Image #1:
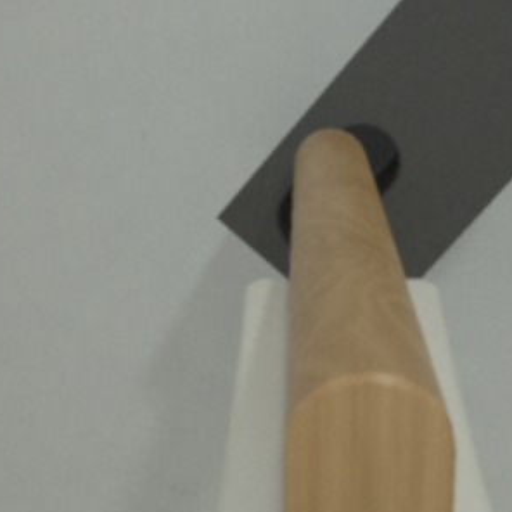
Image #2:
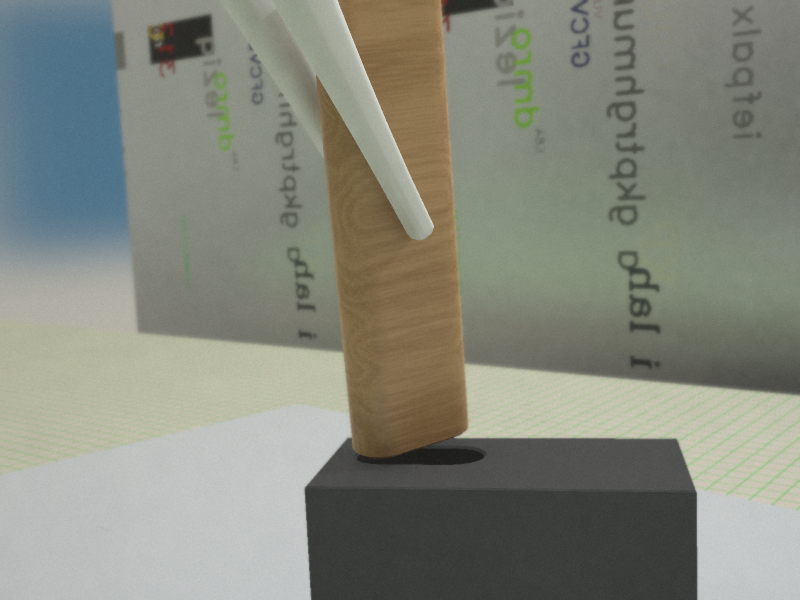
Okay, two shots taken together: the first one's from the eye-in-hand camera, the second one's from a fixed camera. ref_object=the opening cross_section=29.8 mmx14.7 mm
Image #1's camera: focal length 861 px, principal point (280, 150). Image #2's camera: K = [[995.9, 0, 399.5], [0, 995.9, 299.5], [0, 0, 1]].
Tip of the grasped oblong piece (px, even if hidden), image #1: (330, 200)
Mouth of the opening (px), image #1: (337, 190)
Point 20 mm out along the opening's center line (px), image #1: (330, 208)
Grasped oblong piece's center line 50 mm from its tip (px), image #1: (341, 297)
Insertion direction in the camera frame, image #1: [0.13, -0.11, 0.98]
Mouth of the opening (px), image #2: (419, 454)
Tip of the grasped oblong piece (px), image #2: (411, 437)
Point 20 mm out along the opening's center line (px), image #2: (416, 370)
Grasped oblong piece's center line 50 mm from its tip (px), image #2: (394, 226)
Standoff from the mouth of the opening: 4.0 mm
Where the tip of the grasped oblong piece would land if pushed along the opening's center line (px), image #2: (412, 454)
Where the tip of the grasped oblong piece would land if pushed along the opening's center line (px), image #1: (331, 197)

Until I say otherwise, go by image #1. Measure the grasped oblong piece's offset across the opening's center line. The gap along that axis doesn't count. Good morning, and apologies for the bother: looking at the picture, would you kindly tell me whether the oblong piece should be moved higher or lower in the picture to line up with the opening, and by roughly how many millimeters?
Higher, by 1.4 mm

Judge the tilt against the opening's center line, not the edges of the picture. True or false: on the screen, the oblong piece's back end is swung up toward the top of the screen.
False

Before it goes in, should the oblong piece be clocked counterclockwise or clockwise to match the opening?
clockwise

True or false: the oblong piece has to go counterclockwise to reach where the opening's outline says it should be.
False.

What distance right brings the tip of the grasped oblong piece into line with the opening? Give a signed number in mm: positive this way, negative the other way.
1.2

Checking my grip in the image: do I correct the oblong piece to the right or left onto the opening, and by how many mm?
Right, 1.2 mm

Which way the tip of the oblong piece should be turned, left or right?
It should be turned to the right.

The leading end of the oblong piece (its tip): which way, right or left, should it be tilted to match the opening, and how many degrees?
Right, 6°

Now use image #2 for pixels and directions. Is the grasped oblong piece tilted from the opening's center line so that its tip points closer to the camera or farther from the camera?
Farther

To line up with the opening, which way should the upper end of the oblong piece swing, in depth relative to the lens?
Away from the lens
